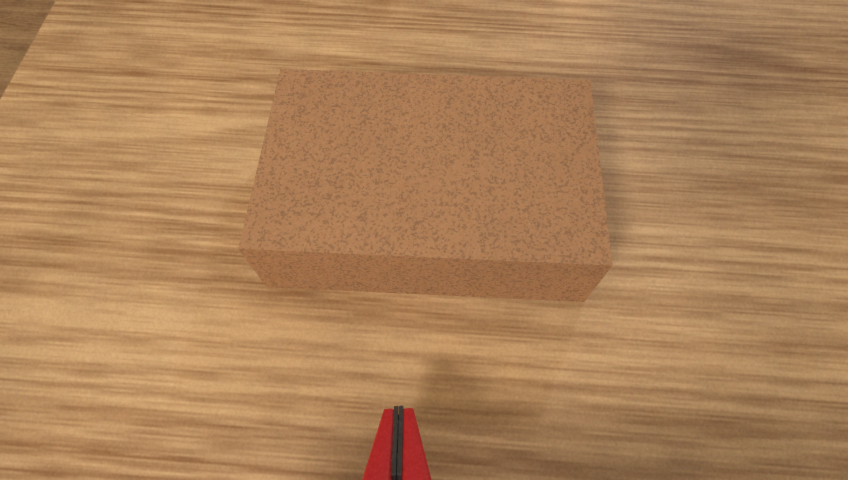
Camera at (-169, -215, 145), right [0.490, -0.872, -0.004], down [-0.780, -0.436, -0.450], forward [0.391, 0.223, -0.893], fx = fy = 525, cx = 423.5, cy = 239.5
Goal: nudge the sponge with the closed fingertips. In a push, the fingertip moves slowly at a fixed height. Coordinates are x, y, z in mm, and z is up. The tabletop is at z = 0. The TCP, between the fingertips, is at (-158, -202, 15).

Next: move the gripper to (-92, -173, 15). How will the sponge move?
It slides along with almost no turn.

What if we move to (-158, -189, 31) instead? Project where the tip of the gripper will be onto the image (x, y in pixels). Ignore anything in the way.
(343, 387)
